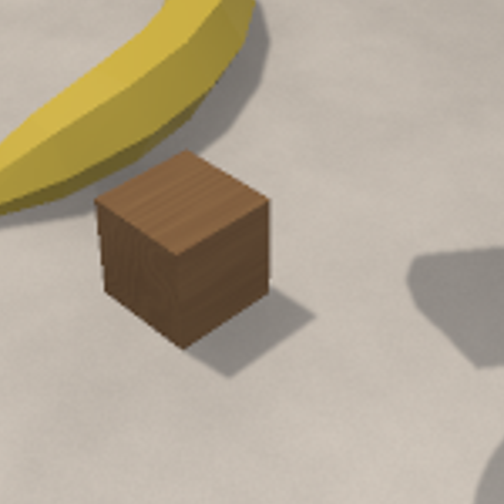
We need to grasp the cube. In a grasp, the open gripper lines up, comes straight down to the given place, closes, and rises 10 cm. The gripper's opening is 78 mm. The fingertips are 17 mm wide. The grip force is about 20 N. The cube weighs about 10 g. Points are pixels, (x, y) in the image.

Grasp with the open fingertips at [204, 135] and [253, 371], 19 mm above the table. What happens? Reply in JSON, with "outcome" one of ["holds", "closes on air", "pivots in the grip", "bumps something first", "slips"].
{"outcome": "holds"}
